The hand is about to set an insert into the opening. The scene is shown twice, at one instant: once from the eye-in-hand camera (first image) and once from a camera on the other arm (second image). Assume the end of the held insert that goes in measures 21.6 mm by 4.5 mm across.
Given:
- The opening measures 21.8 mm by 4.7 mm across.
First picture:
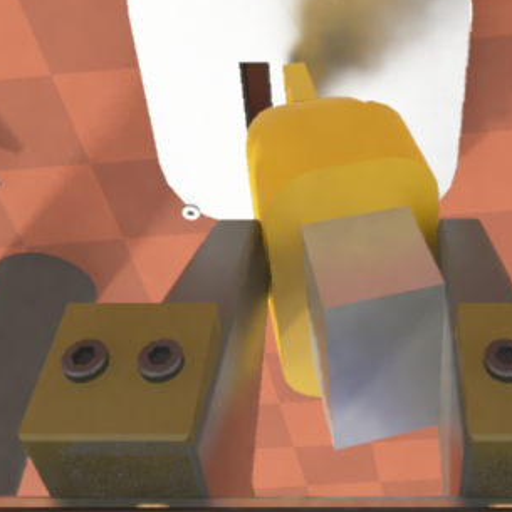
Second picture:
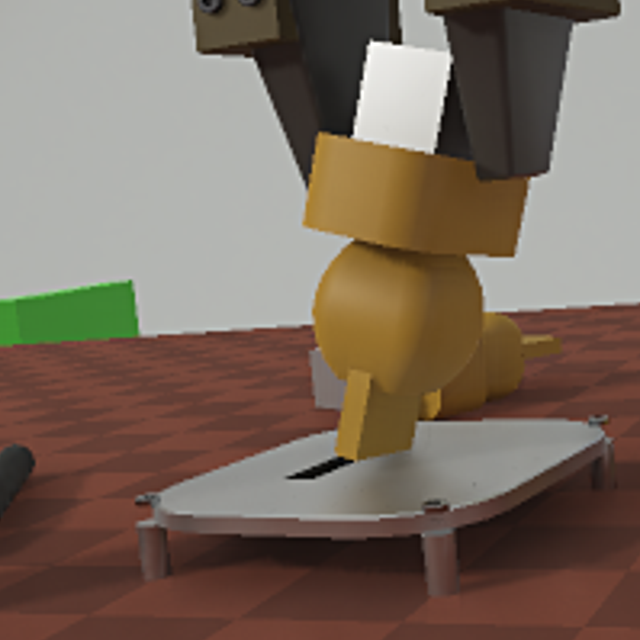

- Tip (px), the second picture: [374, 452]
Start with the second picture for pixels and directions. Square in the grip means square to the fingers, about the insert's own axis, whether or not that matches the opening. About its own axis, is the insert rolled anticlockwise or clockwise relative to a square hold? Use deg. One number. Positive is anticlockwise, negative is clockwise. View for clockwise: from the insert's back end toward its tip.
1
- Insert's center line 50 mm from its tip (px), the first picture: [350, 265]
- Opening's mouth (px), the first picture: [258, 106]
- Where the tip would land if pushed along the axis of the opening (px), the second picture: [375, 463]
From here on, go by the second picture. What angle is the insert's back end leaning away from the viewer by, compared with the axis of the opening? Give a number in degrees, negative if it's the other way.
-3
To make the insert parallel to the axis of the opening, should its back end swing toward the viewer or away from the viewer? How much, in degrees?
Away, 3 degrees
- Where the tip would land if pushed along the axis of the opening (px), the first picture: [296, 100]
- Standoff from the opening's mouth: 2.0 mm
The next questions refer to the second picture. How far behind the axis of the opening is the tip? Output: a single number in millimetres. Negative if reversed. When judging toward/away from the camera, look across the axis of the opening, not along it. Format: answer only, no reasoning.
-2.8
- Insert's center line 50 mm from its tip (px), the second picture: [424, 181]
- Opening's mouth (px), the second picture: [332, 465]
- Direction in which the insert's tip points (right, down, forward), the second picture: [-0.18, 0.97, 0.15]
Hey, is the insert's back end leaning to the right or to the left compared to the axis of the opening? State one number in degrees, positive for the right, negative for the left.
16
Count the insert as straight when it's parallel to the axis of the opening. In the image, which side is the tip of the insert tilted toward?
Left
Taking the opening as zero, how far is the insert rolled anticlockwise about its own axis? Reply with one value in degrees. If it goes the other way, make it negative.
1
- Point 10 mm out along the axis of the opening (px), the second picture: [326, 411]
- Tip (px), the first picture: [295, 106]
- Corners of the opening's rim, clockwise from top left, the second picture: [288, 478], [351, 452], [372, 452], [311, 478]
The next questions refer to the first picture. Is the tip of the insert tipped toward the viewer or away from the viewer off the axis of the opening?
Away
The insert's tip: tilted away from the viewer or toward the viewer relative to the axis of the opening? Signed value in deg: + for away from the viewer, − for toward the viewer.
9
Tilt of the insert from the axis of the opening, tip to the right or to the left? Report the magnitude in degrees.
Left, 14 degrees
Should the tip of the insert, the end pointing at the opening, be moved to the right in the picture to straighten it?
Yes
